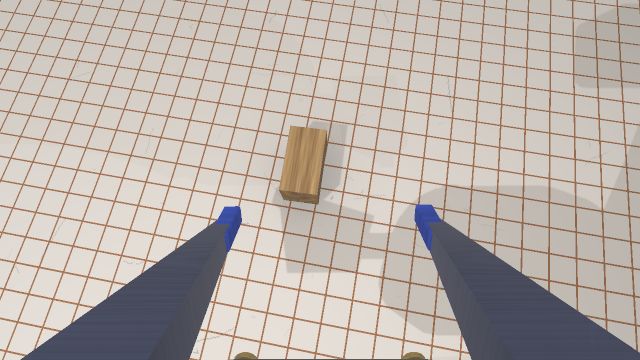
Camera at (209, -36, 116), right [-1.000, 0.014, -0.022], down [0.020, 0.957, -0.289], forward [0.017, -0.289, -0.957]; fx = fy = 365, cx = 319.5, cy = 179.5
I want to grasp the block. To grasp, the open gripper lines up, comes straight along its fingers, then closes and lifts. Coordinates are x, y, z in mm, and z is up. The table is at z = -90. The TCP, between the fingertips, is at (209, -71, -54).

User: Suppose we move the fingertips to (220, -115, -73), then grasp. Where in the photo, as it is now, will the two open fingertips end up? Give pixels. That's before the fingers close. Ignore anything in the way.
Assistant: (233, 144) and (380, 142)

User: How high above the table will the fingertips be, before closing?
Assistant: 17 mm

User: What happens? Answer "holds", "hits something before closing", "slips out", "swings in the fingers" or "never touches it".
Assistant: holds
